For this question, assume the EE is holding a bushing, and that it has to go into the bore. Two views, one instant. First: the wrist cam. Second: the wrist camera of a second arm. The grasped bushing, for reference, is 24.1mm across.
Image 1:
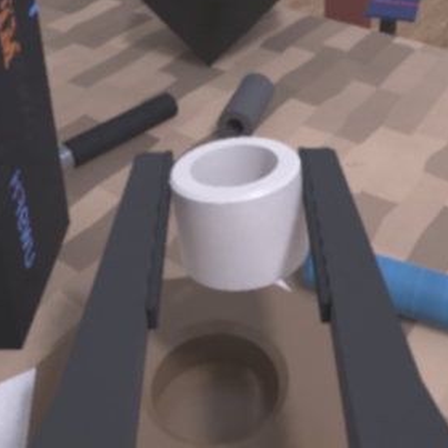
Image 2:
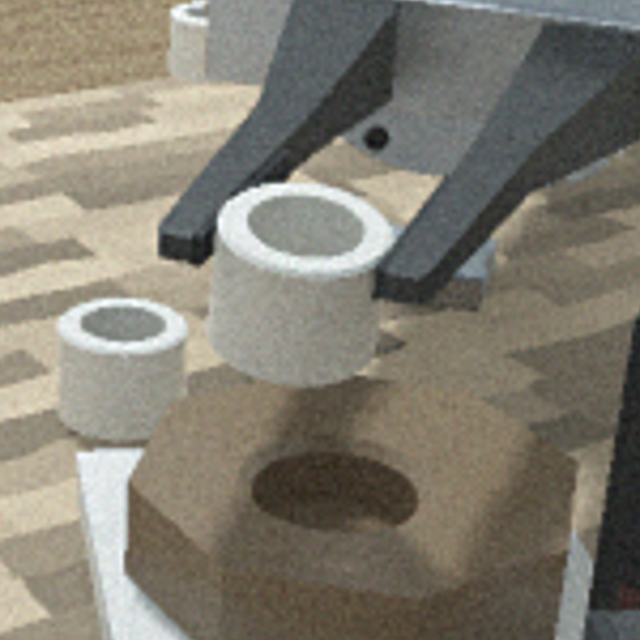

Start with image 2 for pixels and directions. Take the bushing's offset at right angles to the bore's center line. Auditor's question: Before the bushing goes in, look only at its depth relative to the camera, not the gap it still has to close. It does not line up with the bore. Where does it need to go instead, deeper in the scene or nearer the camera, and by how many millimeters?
Deeper in the scene, 5 mm

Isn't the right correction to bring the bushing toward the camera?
No
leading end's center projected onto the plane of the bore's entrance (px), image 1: (247, 346)
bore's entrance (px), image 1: (215, 377)

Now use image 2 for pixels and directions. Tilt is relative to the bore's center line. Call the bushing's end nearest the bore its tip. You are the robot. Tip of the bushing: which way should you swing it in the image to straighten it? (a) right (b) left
a

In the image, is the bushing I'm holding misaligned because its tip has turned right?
No

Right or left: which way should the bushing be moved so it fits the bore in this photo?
right
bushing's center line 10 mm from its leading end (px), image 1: (239, 204)
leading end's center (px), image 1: (245, 250)
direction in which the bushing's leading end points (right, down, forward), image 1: [0.11, 0.94, 0.32]
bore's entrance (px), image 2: (336, 481)
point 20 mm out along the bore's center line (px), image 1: (211, 303)
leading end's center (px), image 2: (291, 335)
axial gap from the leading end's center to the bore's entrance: 0.026 m
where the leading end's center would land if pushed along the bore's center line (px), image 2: (280, 494)
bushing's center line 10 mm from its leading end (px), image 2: (299, 276)
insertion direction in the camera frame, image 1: [0.00, 0.89, 0.46]

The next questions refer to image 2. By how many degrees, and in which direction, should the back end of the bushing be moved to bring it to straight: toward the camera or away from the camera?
9.8°, away from the camera

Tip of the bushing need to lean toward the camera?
Yes
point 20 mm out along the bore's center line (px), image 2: (346, 362)
